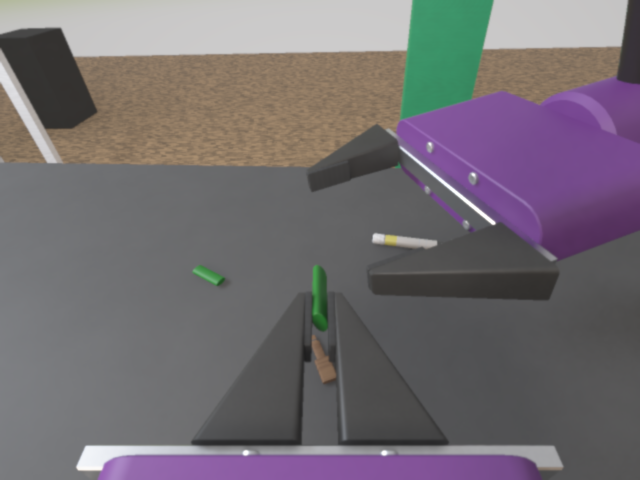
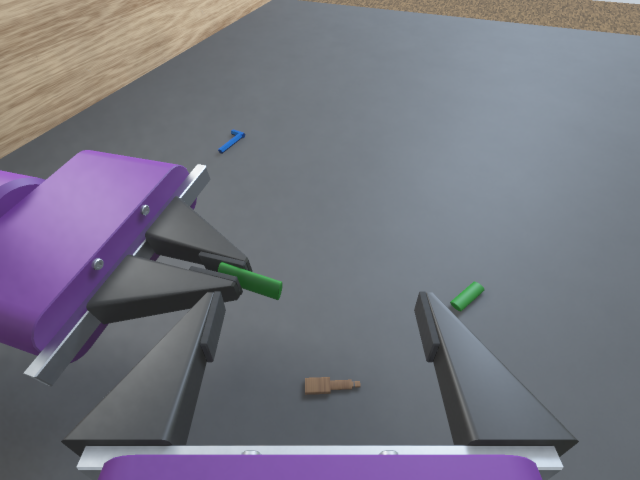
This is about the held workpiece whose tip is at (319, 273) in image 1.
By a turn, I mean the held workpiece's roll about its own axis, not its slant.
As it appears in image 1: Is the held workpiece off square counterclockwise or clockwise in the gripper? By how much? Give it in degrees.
Counterclockwise, 19°
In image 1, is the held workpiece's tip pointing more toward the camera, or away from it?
Away
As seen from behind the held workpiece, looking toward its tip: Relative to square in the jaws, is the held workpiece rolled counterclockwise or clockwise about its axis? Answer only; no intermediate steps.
Counterclockwise
